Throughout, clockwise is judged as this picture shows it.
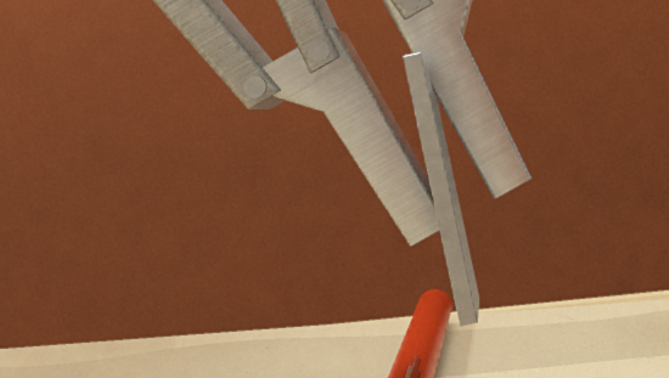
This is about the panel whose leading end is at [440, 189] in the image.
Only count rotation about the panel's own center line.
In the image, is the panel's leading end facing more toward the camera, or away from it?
Toward

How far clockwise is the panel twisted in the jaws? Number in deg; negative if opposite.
+17

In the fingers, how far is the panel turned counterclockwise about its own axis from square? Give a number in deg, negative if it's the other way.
-17
